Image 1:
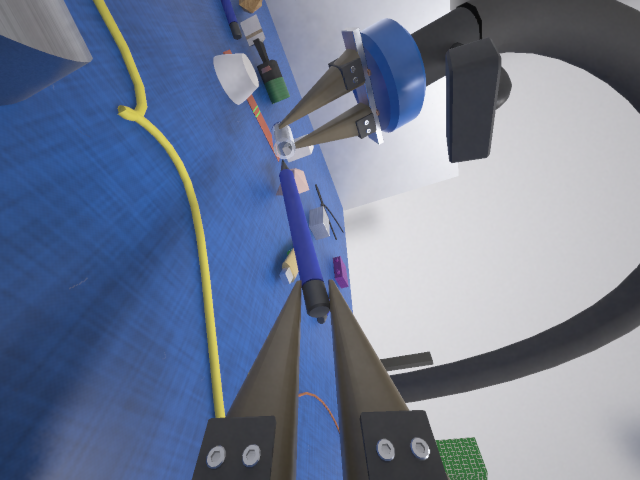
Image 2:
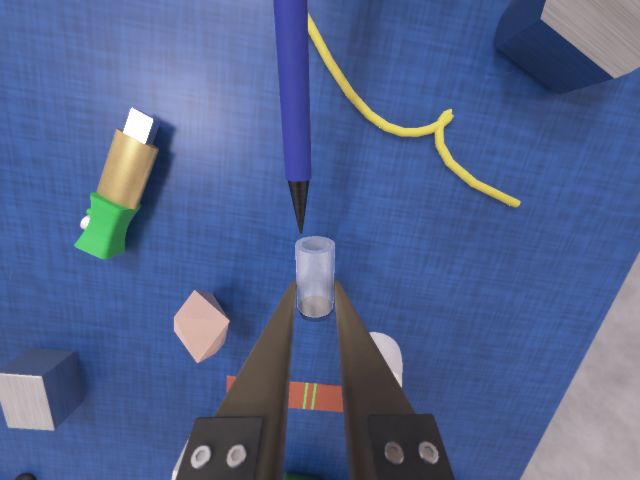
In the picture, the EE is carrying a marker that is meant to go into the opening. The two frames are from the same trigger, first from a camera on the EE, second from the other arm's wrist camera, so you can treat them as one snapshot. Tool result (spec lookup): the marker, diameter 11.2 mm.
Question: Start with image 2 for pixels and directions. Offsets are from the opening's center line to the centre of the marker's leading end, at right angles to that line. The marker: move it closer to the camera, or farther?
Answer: Closer

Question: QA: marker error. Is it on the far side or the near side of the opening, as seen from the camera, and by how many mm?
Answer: Far side, 5.9 mm

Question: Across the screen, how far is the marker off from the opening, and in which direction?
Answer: 6.5 mm to the left

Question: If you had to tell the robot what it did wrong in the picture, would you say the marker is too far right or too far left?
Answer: I'd say it's too far left.

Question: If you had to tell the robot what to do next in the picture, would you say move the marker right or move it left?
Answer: I'd say move it right.

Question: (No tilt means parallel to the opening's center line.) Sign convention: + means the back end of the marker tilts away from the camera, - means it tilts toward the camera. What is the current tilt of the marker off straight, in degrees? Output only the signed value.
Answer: -2
